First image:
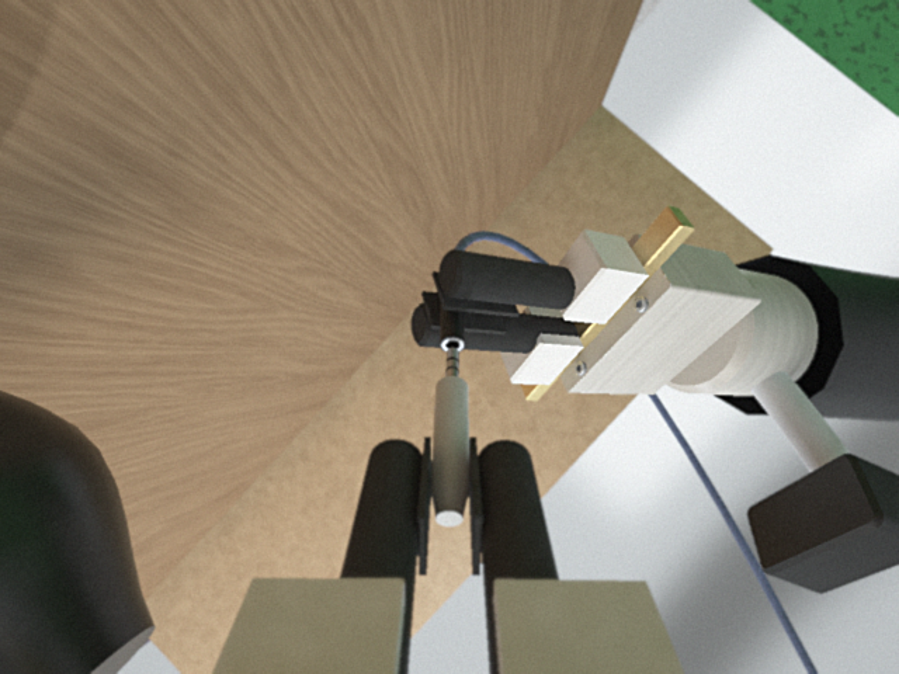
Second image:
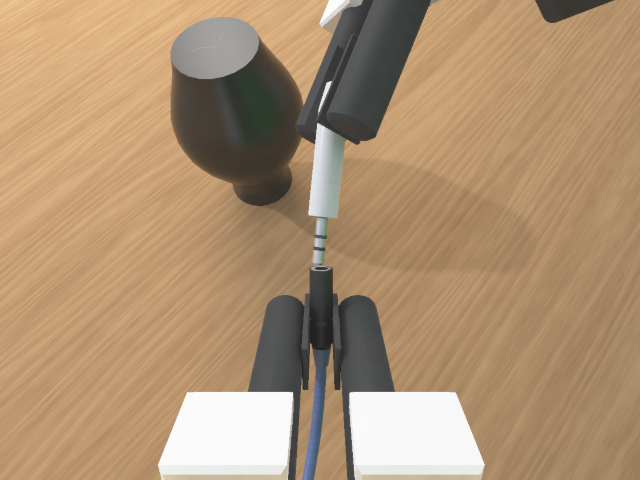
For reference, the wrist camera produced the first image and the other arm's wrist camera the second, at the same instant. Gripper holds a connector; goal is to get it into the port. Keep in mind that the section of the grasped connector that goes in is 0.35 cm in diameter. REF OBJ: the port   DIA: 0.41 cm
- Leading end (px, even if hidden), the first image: (452, 351)
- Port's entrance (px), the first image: (452, 345)
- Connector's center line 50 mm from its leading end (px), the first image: (449, 514)
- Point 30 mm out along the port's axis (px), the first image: (455, 439)
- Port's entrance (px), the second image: (321, 268)
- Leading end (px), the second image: (317, 264)
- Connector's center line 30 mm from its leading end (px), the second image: (328, 160)
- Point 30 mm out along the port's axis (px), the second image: (320, 164)
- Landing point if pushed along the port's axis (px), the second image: (317, 268)
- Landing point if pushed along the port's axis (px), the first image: (452, 347)

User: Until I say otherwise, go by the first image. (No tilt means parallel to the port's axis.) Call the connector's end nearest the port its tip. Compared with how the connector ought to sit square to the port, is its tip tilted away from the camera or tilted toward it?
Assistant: Away from the camera

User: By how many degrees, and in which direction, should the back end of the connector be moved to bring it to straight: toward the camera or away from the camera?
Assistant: 7.5°, away from the camera

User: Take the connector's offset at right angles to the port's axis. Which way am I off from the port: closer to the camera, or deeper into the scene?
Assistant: Deeper into the scene.

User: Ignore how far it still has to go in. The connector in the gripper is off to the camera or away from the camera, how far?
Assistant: Away from the camera, 1.0 mm.

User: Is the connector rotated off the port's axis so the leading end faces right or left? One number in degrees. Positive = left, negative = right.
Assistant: -1.6

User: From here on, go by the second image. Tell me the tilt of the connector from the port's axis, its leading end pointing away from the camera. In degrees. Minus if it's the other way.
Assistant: -4.6

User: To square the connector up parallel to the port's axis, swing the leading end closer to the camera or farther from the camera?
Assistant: Farther
